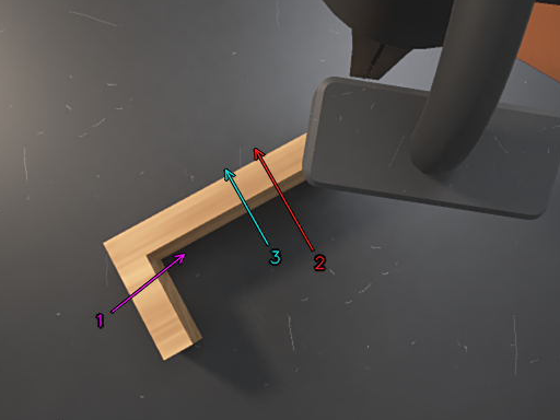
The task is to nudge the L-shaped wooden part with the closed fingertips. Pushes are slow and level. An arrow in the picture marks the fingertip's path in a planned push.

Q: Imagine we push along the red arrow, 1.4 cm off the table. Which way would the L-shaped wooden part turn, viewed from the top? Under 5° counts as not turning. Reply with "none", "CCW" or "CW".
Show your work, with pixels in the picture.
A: The push goes from (312, 250) to (255, 149).
In the picture, it goes mostly up.
The center of mass is at (220, 222).
The push's line passes right of the center of mass.
Pushing up, right of the center of mass, turns it counterclockwise.
Answer: CCW
